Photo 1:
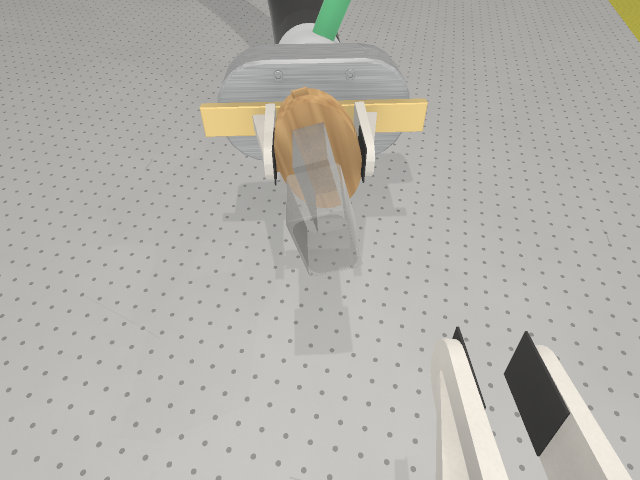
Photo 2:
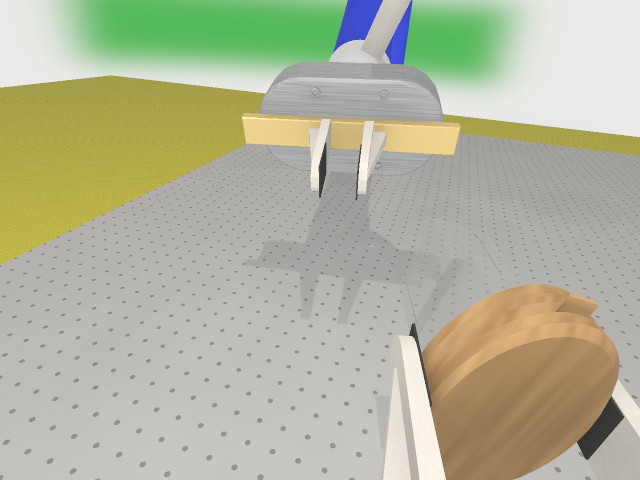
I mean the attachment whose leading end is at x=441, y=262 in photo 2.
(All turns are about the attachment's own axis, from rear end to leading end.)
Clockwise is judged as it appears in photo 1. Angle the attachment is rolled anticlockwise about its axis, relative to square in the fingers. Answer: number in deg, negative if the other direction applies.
+15
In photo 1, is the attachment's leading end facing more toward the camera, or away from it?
Toward
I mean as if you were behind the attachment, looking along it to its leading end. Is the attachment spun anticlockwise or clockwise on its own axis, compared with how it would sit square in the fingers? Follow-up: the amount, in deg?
15 degrees clockwise
